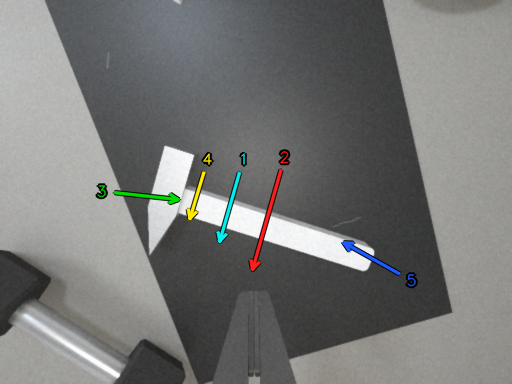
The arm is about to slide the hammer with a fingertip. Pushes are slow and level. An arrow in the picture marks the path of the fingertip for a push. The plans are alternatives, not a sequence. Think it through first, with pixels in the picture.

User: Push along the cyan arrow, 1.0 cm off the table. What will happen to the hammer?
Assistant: Center of mass: (182, 195)
Path: (239, 173) to (219, 241)
Looking along the push, its line passes 4.1 cm left of the center of mass.
Pushing on the left turns it clockwise.
Answer: It slides, and turns clockwise by about 40° (seen from above).

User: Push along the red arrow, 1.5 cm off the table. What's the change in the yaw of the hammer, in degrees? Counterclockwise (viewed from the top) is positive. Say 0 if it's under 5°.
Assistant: Center of mass: (182, 195)
Path: (280, 170) to (252, 269)
Looking along the push, its line passes 7.5 cm left of the center of mass.
Pushing on the left turns it clockwise.
Answer: -35
